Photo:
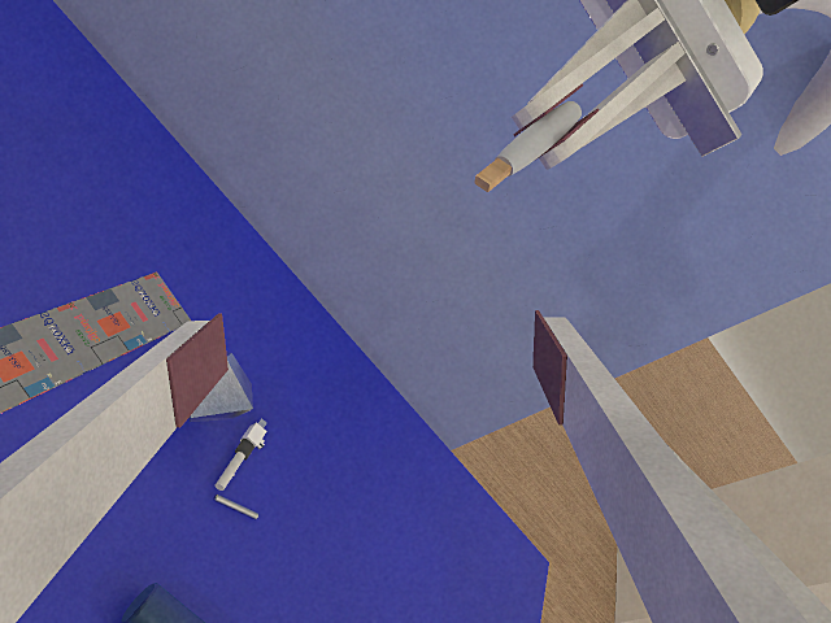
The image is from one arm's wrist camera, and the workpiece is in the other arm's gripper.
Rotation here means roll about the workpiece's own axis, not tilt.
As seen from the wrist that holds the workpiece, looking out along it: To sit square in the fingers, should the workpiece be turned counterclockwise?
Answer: yes
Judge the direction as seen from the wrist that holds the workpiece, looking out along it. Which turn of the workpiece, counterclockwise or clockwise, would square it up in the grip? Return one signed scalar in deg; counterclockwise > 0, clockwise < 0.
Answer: +31
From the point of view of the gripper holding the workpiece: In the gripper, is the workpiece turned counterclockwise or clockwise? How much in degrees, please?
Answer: 31° clockwise
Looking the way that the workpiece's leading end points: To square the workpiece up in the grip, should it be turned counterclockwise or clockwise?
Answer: counterclockwise
